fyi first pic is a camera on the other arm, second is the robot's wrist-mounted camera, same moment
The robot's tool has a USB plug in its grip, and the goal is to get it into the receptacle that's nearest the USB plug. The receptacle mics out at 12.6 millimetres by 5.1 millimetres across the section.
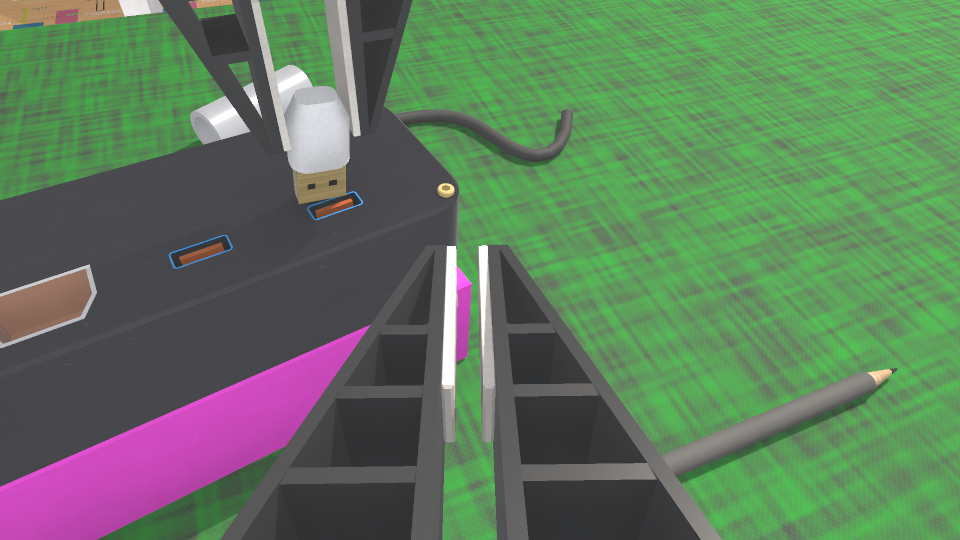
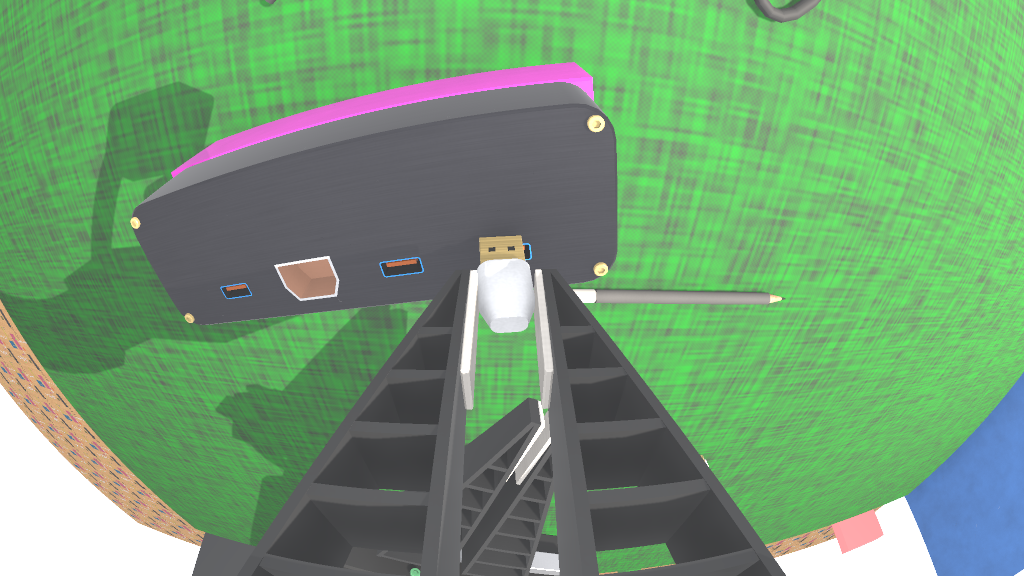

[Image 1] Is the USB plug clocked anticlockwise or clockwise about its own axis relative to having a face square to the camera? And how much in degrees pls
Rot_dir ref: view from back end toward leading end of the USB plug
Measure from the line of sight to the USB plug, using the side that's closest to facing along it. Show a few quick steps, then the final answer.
Across its leading end, its midline runs from [296, 198] to [343, 189]
Square to the camera, that would run from [296, 194] to [344, 193]
So it's rolled about 13° anticlockwise
Answer: anticlockwise, 13°
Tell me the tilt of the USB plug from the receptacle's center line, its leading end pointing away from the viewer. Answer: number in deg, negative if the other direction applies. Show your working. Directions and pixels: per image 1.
Leading end at [320, 194]
30 mm back along its center line: [316, 97]
If it were straight, that would be at [300, 87]
The difference has a component of 9.8 px toward the viewer
At about 2.45 px/mm, that's 9.8 / 2.45 = 4.0 mm
Its back end leans asin(4.0 / 30) = 8° that way, so its leading end points away from the viewer
Answer: +8
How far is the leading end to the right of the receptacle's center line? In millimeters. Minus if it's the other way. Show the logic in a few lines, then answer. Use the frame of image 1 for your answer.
Leading end at [320, 194], receptacle at [335, 205]
Gap along the axis ≈ 0.9 mm
Pushed straight in, it lands at [321, 196]
Its miss has a component of 12.3 px to the left
Scale that way ≈ 4.03 px/mm
Offset = 12.3 / 4.03 = 3.1 mm
Answer: -3.1
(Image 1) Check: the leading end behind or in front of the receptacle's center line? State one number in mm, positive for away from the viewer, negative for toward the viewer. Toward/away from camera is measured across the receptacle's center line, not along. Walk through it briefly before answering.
Image 1: leading end at [320, 194], receptacle at [335, 205]
Image 2: leading end at [500, 242], receptacle at [508, 253]
Let g be the gap along the axis, d the offset away from image 1's camera, and s the offset to the right in image 1
s ≈ -3.1 mm
In image 1 it looks 3.3 mm out along the axis: 0.76 g + 0.65 d + 0.01 s = 3.3
In image 2 it looks -3.4 mm out along the axis: 0.54 g - 0.83 d + 0.14 s = -3.4
Solving: g = 0.9 mm, d = 4.1 mm
Answer: +4.1
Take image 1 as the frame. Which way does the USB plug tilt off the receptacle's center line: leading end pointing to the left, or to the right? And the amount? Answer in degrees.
left, 5°
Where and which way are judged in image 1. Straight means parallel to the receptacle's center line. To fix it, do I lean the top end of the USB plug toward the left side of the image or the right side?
Left side
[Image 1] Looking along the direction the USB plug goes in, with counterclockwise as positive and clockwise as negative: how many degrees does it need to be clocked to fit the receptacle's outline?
8°
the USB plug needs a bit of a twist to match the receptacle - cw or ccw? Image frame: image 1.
ccw
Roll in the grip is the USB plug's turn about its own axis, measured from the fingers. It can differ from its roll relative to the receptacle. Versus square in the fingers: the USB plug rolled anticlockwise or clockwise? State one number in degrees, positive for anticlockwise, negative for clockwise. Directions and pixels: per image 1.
0
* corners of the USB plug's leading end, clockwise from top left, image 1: [294, 192], [341, 183], [346, 196], [299, 204]
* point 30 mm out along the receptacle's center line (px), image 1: [317, 99]
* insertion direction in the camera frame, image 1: [-0.05, 0.68, 0.73]
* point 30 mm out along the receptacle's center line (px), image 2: [509, 322]
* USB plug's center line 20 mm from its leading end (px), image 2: [505, 292]
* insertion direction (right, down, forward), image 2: [-0.02, -0.61, 0.80]
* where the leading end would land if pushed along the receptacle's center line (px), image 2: [500, 240]
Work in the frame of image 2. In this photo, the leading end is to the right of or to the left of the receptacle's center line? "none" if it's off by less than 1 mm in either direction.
left
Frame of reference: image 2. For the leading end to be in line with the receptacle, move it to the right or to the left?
right
